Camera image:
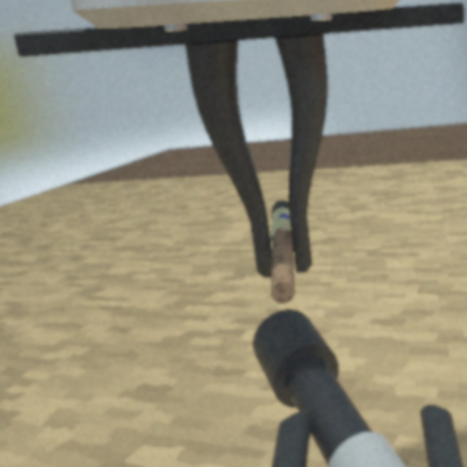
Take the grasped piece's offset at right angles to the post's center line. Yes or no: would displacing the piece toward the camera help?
No

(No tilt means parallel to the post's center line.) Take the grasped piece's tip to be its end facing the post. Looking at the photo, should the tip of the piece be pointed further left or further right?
It should be pointed further right.

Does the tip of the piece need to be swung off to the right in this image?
Yes.

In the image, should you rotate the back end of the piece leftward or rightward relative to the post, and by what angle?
Leftward, 16°
